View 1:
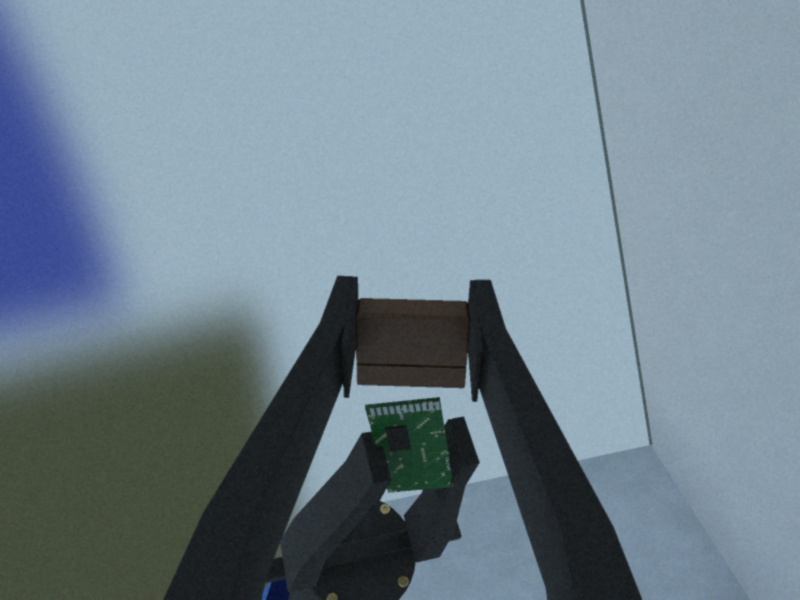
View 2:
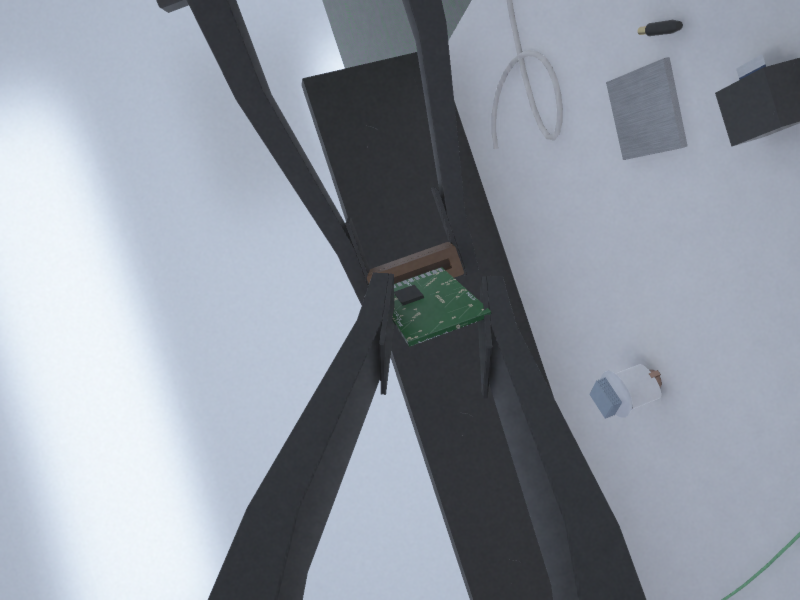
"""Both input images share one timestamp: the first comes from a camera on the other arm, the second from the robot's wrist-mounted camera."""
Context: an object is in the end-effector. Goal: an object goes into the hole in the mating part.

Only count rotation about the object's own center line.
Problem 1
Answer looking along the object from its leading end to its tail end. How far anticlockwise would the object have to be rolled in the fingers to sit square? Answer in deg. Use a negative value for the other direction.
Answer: +17

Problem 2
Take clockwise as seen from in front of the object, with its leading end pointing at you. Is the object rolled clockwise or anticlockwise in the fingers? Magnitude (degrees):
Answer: clockwise, 17 degrees

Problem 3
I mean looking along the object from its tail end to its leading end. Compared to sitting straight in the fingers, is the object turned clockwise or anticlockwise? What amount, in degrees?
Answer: anticlockwise, 17 degrees

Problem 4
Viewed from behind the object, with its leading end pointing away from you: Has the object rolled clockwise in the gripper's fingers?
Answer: no
